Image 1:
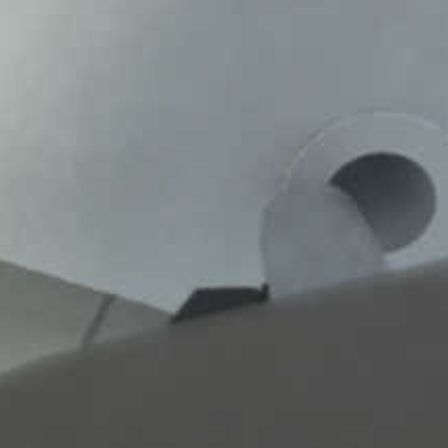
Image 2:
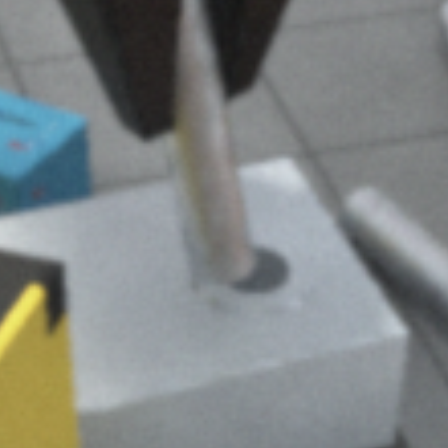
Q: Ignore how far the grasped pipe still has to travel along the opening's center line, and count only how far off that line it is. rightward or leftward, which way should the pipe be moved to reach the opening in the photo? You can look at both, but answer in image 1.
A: rightward
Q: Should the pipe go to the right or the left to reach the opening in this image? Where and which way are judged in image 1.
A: The right
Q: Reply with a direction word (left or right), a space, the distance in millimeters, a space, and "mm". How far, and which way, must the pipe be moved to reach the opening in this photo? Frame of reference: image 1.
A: right 8.0 mm
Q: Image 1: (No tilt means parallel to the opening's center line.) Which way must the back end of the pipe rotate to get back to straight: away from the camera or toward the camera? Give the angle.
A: Away from the camera, 14.6°
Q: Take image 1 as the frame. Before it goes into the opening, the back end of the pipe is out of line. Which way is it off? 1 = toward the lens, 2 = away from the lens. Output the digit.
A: 1
